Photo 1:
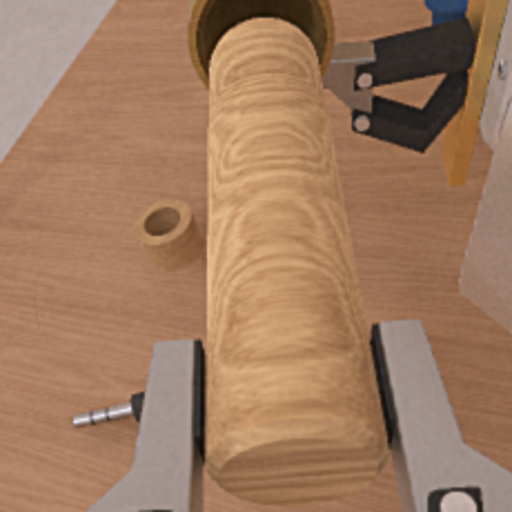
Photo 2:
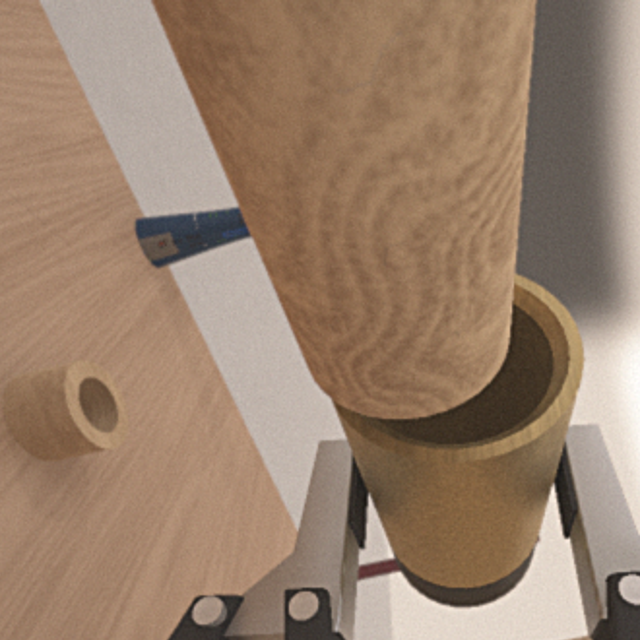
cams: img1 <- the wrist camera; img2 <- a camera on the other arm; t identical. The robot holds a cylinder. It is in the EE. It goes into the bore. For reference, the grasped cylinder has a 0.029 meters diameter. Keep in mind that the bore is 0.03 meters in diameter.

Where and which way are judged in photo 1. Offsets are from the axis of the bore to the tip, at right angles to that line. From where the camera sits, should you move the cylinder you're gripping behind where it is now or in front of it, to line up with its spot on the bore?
In front

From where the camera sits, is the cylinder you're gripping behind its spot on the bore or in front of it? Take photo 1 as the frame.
Behind

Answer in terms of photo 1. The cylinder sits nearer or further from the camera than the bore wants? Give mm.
Further, 6.3 mm.
